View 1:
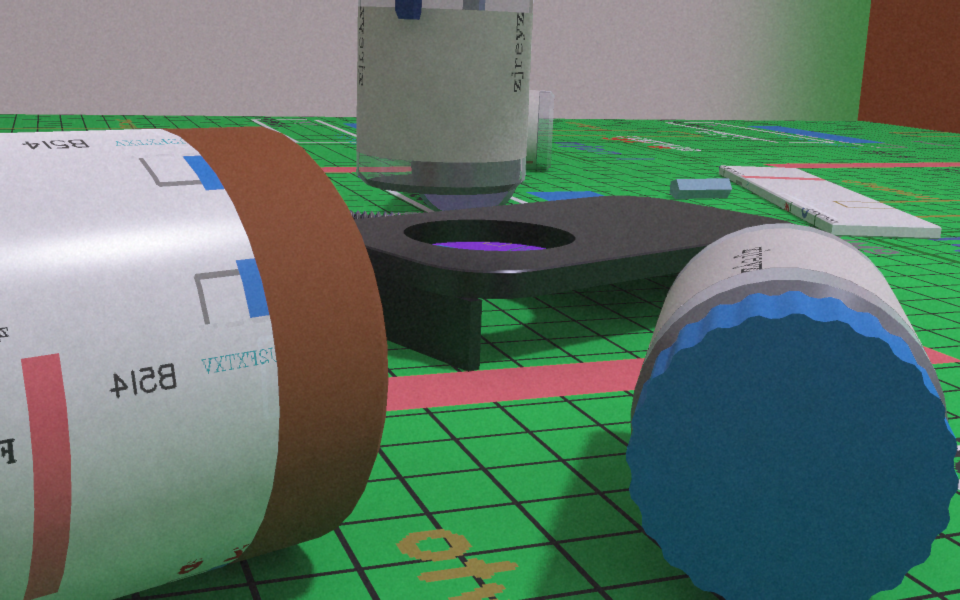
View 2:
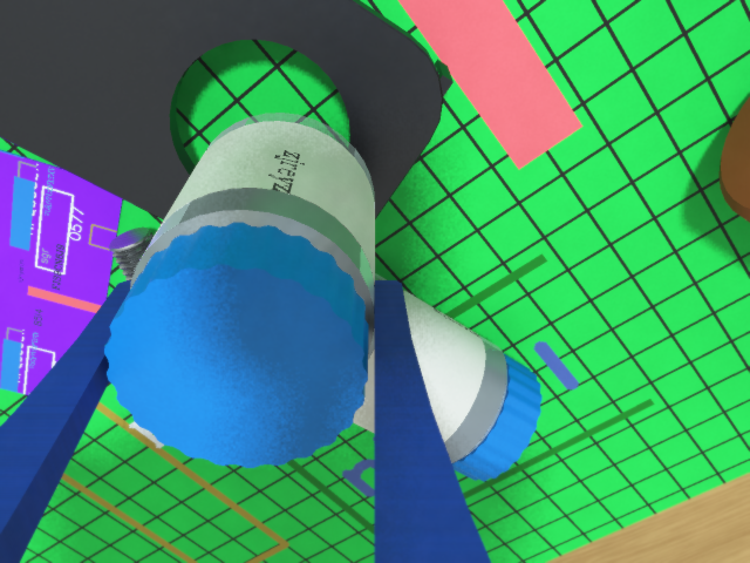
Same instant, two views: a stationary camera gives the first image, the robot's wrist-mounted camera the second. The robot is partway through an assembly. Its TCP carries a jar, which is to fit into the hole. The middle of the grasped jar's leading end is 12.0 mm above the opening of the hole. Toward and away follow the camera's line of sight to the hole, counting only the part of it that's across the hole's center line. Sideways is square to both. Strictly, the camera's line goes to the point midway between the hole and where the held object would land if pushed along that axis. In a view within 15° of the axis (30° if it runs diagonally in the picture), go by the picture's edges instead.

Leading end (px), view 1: x=440, y=183
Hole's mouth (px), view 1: x=489, y=234
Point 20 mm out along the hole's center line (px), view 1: x=492, y=150
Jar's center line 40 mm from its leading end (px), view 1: x=445, y=6
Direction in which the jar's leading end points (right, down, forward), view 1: [-0.04, 0.97, 0.23]
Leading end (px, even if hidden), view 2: x=286, y=196
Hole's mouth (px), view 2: x=260, y=133
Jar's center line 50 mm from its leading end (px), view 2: x=250, y=330
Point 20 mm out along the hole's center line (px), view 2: x=245, y=166
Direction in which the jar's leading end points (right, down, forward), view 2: [0.00, -0.53, 0.85]
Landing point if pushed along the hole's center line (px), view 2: x=292, y=175
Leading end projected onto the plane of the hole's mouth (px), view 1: x=439, y=234
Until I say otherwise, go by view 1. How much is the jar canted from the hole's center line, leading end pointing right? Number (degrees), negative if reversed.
0
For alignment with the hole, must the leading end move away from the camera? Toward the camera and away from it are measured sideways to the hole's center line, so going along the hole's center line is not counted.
Yes
